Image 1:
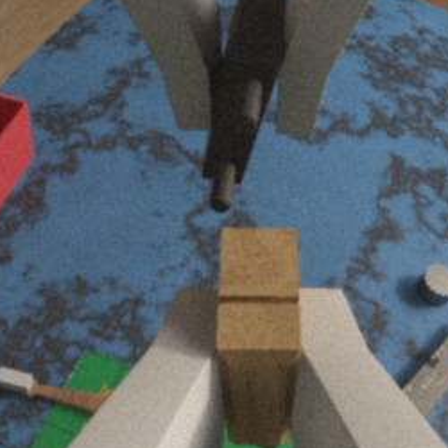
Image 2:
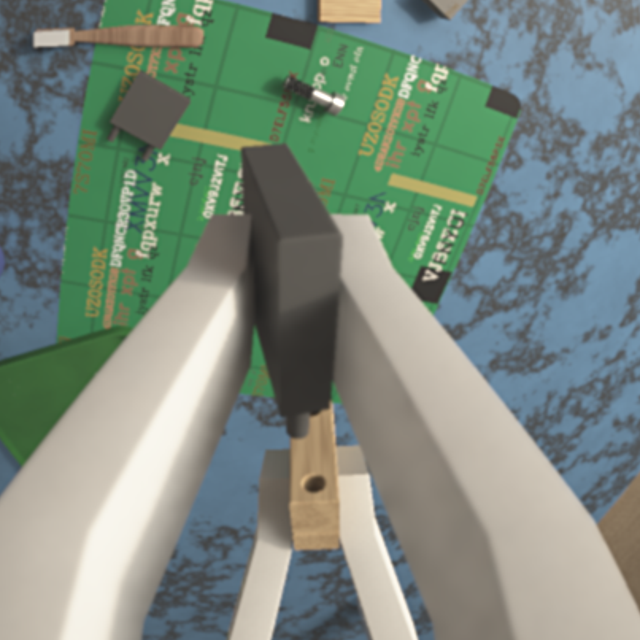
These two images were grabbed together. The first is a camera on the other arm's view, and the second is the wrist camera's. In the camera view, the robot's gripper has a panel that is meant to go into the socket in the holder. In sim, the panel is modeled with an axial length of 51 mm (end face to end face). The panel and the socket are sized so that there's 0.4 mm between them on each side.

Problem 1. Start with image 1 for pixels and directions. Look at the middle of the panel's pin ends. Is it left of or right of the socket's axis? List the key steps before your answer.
Leading end at (231, 170), socket at (259, 291)
Gap along the axis ≈ 25.6 mm
Pushed straight in, it lands at (226, 274)
Its miss has a component of 32.6 px left
Scale that way ≈ 5.47 px/mm
Offset = 32.6 / 5.47 = 6.0 mm
Answer: left

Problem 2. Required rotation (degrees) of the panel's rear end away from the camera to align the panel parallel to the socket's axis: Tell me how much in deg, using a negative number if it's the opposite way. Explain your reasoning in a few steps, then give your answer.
Leading end at (231, 170)
50 mm back along its center line: (250, 25)
If it were straight, that would be at (238, 33)
The difference has a component of 9.2 px closer to the camera
At about 3.15 px/mm, that's 9.2 / 3.15 = 2.9 mm
Its rear end leans asin(2.9 / 50) = 3° that way, so its leading end points farther from the camera
Answer: 3

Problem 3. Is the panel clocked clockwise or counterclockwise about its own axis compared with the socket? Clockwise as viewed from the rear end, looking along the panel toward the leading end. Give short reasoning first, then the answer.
Across its leading end, its midline runs from (220, 168) to (242, 172)
Matched to the socket, that would run from (219, 170) to (242, 171)
So it's rolled about 13° counterclockwise
Answer: counterclockwise

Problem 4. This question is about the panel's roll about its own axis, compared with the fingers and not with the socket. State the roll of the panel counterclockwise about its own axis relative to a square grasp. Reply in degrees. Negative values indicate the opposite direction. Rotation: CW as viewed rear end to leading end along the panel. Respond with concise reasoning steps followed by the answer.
Across its leading end, its midline runs from (220, 168) to (242, 172)
Square in the fingers, that would run from (219, 170) to (242, 171)
So it's rolled about 13° counterclockwise
Answer: 13

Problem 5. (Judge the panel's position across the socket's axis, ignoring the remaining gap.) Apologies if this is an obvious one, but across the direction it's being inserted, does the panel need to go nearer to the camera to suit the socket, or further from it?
further

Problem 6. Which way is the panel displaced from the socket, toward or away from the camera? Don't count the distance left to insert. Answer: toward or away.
toward
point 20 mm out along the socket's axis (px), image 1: (259, 209)
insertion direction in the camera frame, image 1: [-0.01, 0.89, -0.45]
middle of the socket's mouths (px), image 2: (312, 443)
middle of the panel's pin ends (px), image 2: (284, 388)
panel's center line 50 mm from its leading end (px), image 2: (283, 186)
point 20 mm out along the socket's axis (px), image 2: (309, 388)
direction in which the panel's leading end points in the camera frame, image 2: [-0.01, 0.82, 0.57]
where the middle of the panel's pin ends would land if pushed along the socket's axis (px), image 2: (290, 460)
